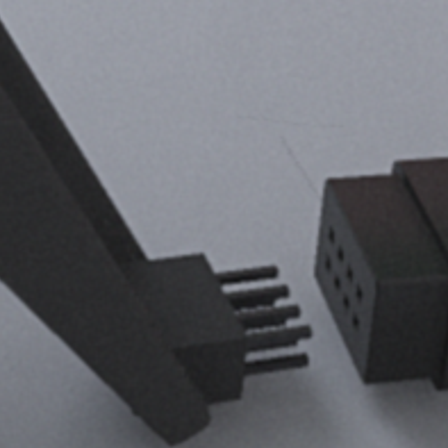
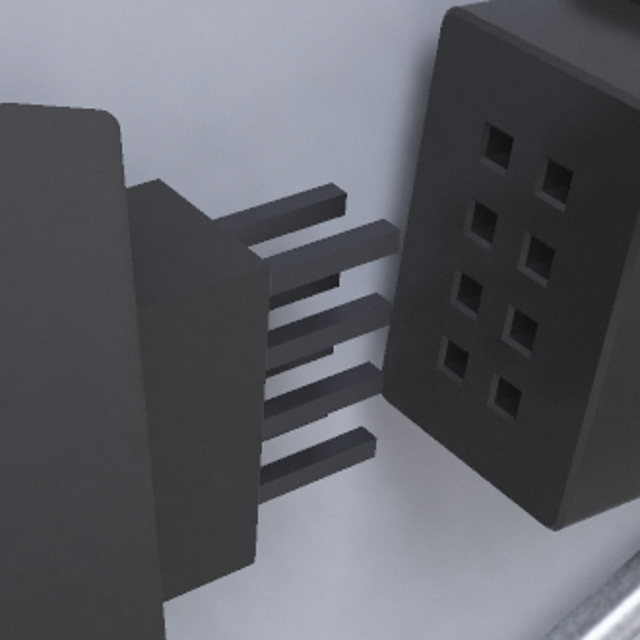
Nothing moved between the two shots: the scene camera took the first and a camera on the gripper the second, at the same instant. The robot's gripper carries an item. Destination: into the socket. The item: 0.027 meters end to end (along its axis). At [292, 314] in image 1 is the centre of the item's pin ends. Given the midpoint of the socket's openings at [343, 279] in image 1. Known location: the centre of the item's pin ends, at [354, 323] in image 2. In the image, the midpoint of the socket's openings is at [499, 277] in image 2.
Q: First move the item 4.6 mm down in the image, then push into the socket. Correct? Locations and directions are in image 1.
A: No. That move goes the wrong way. Tilt the item's tail end 3° up in the image and 3° farther from the camera, pivoting on its leading end. Move the item 4.6 mm up in the image. Then slide it straight in.
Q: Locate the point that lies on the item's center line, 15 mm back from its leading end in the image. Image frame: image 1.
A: [195, 328]
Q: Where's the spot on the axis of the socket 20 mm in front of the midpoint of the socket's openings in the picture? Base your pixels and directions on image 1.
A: [213, 290]
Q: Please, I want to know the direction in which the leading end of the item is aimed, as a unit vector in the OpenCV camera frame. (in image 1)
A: [0.92, -0.08, 0.39]
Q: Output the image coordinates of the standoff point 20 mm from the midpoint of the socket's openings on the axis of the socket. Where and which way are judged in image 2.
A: [238, 353]
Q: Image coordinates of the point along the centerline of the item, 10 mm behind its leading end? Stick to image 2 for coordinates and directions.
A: [221, 372]
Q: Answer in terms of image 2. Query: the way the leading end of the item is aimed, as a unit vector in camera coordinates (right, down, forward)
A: [0.84, -0.33, 0.44]
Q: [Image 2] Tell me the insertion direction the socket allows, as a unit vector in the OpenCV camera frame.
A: [0.83, -0.27, 0.49]
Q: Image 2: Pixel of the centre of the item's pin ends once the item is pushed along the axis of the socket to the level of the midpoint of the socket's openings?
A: [455, 294]
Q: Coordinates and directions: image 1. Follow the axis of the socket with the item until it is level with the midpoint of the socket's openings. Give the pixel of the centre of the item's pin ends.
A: [346, 310]
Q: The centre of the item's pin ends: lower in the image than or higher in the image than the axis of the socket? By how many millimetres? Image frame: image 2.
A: lower, 0.2 mm
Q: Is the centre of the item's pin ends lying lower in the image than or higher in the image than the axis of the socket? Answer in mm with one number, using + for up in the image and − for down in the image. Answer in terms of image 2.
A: -0.2
